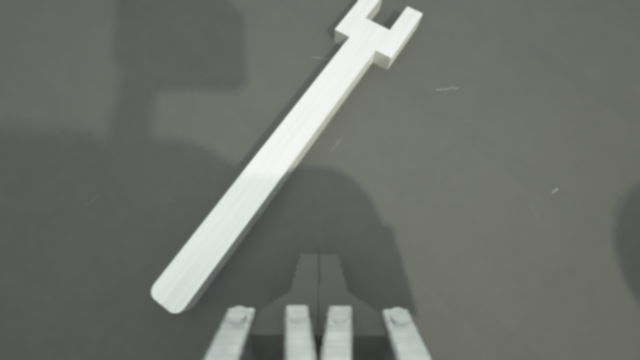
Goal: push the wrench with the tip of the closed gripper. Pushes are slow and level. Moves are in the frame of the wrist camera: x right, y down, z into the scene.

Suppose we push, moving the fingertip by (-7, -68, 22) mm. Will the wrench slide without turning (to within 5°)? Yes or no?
No

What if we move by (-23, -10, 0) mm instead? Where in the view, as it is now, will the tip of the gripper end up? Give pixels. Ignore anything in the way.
(255, 237)
